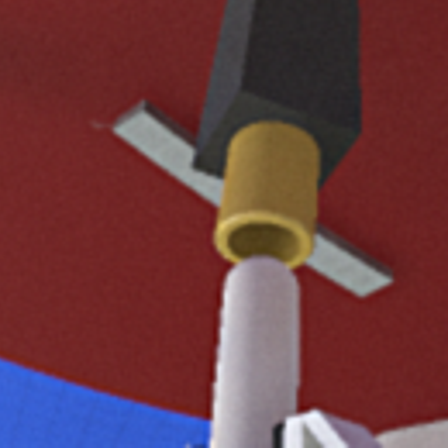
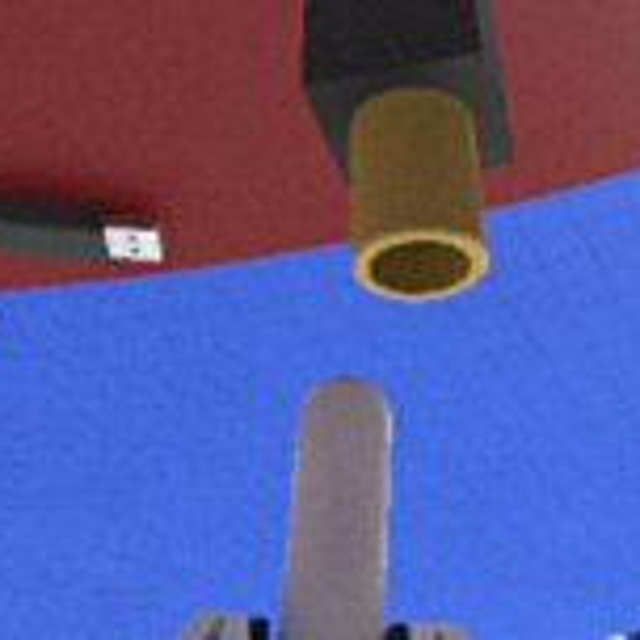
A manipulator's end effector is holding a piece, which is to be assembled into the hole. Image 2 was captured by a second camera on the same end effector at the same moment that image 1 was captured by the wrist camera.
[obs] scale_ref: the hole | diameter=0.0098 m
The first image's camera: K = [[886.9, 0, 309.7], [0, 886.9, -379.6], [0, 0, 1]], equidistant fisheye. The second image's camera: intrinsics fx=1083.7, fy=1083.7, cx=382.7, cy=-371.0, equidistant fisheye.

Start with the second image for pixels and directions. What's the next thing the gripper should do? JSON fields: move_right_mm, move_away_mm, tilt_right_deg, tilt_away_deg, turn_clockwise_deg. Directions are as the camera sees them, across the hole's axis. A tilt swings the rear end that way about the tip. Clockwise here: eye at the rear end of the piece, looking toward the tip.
{"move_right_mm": 7.0, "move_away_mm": -4.6, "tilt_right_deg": 3, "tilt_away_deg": 1, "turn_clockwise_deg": 0}
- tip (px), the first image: x=262, y=264
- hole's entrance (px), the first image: x=264, y=244
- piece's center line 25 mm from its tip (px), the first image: x=254, y=438
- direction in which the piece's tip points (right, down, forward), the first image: [0.00, -0.14, 0.99]
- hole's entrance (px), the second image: x=419, y=268
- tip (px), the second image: x=347, y=381
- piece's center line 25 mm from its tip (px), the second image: x=331, y=627
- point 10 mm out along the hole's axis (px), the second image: x=425, y=356
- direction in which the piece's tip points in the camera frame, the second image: [0.03, -0.38, 0.92]
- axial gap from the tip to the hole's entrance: 10.1 mm
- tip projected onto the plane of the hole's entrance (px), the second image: x=347, y=294
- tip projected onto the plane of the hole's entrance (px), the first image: x=269, y=205
